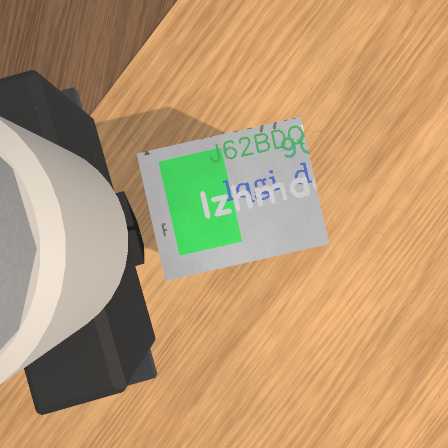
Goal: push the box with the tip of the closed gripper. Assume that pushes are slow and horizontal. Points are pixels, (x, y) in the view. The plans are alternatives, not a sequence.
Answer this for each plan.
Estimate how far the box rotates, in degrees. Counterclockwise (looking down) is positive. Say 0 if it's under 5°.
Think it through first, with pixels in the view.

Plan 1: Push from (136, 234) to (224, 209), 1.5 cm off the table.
Center of mass: (230, 204)
The line of the push goes through the center of mass.
That leaves almost no lever to turn it.
Answer: 0

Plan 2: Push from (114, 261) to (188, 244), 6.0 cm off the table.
Center of mass: (230, 204)
Looking along the push, its line passes 1.6 cm right of the center of mass.
Pushing on the right turns it counterclockwise.
Answer: 6
